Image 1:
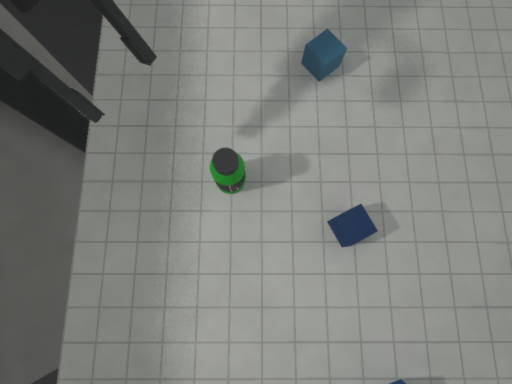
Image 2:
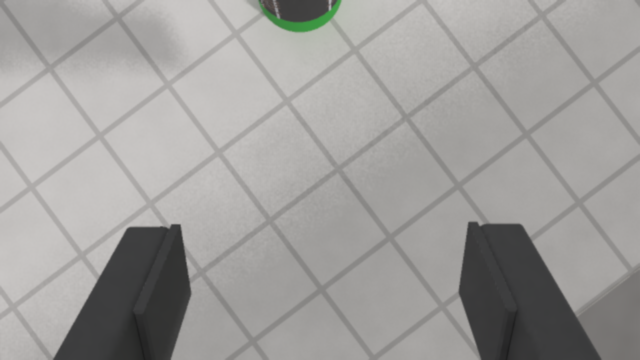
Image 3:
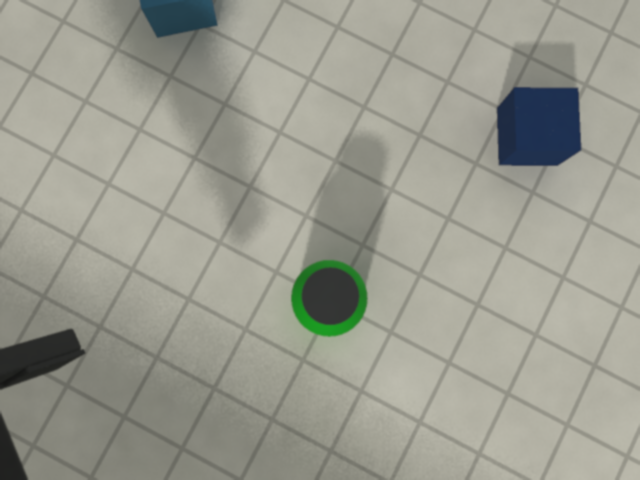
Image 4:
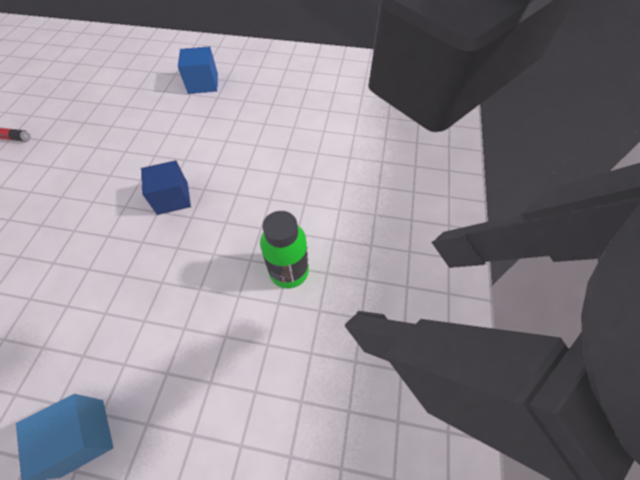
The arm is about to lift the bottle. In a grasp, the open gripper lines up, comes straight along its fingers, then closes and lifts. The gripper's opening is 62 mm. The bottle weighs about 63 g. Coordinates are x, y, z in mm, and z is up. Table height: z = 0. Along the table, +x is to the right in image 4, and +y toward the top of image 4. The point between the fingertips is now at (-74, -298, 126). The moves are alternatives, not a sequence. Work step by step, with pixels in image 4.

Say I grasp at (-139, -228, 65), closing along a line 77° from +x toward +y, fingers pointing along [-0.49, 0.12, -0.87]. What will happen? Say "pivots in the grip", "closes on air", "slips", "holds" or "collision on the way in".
Open fingertips: (292, 271) and (311, 208)
Their height above the table: 65 mm
Way in: clear.
The fingers overlap it by 10 mm from their tips.
They meet a corner or a slope.
That's too steep for friction to hold.
Answer: slips

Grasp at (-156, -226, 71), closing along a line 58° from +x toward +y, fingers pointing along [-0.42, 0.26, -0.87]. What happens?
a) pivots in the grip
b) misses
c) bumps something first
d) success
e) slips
Open fingertips: (258, 262) and (302, 206)
Their height above the table: 71 mm
Way in: clear.
The fingers overlap it by 16 mm from their tips.
Width at the pads: 27 mm
Once gripped, the pads press on it head-on.
Weight: about 63 g
Center of mass: (285, 252)
The pads can hold that.
Answer: d
